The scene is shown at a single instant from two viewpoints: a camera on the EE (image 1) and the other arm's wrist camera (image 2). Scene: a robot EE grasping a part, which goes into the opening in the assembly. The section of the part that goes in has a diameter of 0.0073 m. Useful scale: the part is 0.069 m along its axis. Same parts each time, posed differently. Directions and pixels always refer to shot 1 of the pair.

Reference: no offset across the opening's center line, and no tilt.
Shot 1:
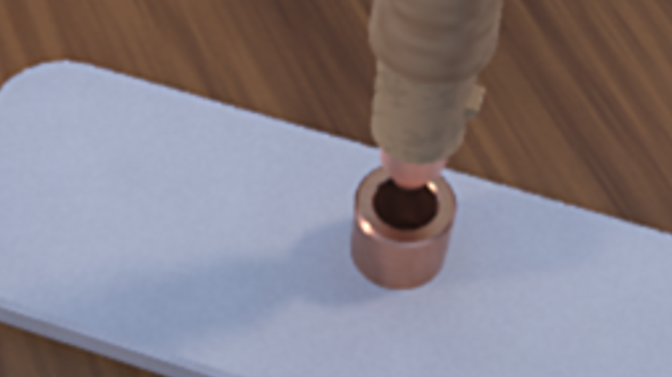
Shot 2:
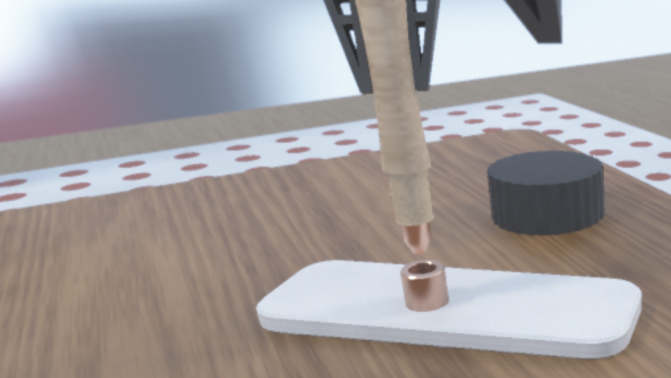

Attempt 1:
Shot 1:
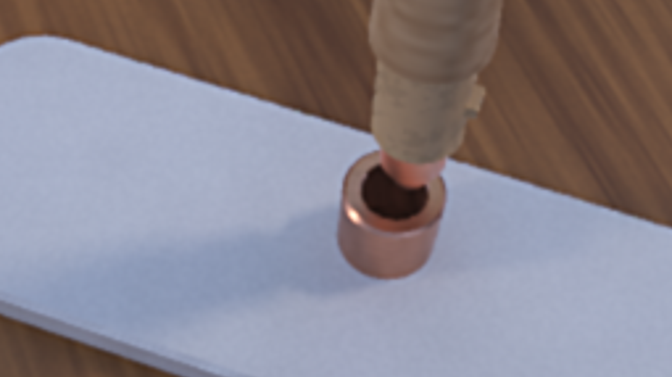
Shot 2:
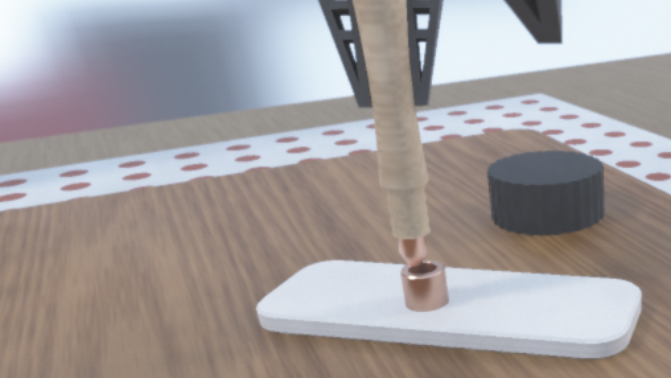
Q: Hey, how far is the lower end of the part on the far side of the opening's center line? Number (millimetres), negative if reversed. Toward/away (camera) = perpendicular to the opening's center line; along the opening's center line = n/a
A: 0.9
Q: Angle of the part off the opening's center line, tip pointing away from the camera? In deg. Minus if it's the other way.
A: -1.5
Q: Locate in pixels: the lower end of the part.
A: (409, 177)
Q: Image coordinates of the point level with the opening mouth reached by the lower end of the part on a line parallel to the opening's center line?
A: (407, 185)

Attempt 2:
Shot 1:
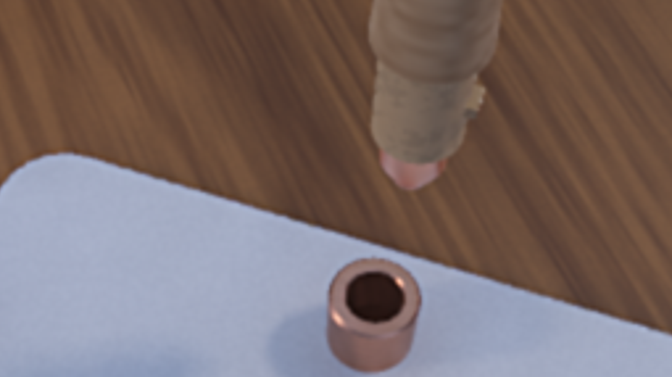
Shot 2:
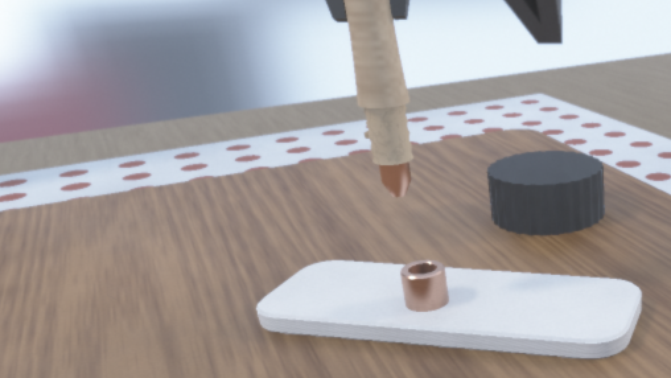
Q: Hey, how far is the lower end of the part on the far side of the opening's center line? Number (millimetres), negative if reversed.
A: 3.3
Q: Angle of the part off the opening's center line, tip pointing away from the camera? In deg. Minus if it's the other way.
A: 0.0
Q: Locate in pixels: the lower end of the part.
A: (409, 177)
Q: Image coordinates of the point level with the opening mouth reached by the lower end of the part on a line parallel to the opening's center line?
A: (393, 276)

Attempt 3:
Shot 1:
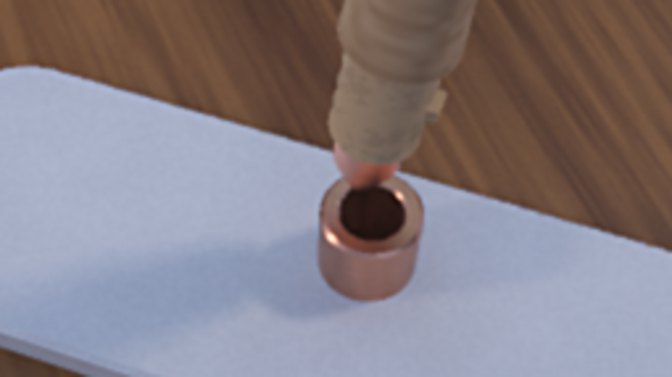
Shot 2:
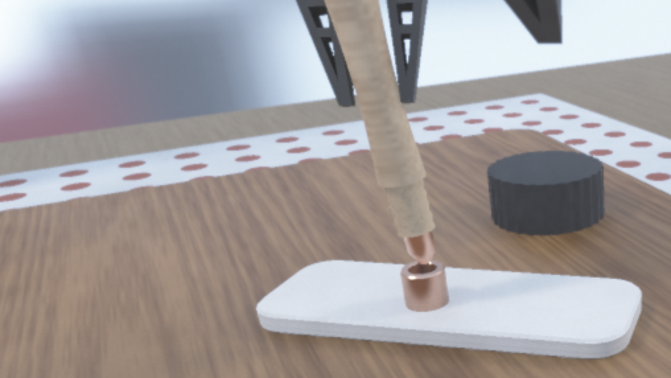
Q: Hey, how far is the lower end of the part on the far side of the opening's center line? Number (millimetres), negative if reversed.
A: 2.3
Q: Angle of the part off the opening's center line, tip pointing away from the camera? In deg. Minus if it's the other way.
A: -1.1
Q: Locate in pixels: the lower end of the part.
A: (360, 177)
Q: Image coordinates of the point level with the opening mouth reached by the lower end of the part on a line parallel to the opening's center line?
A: (359, 192)

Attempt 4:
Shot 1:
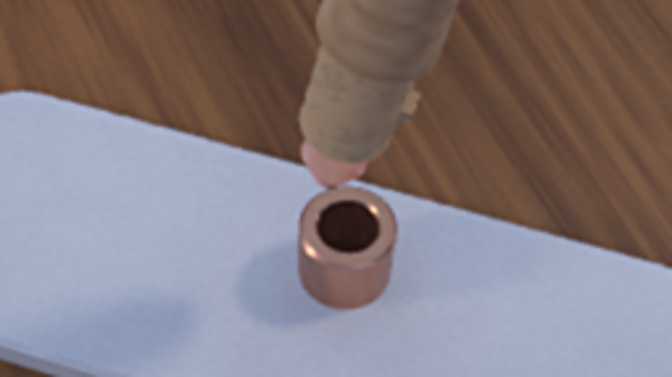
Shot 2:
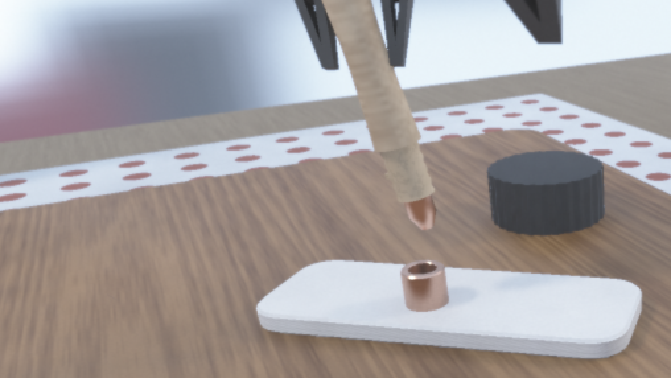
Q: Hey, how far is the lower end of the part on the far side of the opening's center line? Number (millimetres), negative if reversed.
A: -1.0
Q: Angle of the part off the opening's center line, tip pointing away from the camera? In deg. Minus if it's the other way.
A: -1.2
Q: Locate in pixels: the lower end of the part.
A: (327, 175)
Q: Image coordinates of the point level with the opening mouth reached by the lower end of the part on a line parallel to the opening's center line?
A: (324, 230)

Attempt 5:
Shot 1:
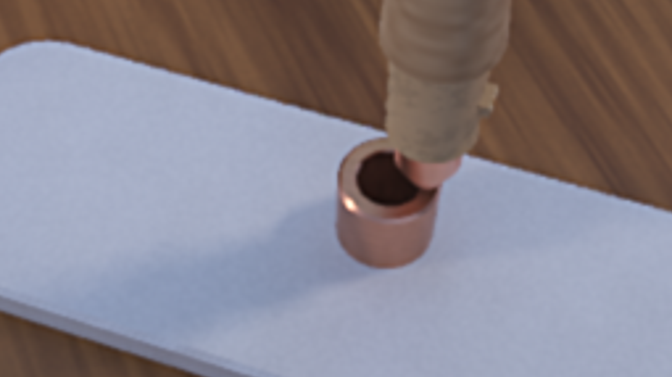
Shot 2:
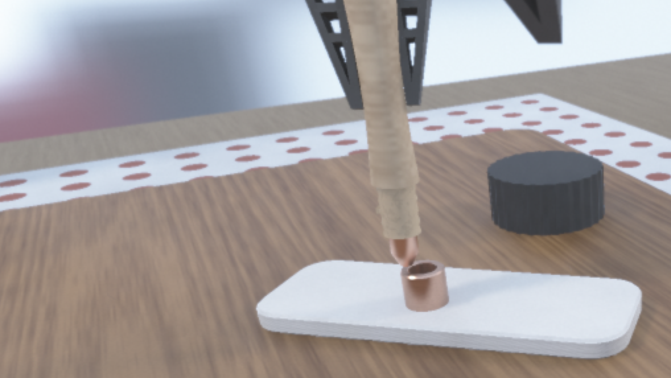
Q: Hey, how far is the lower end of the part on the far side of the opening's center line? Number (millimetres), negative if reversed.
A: -0.1
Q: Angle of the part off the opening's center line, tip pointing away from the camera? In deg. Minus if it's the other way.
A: 0.3
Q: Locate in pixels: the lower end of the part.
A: (426, 176)
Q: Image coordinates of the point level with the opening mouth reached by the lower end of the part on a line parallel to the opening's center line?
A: (425, 182)
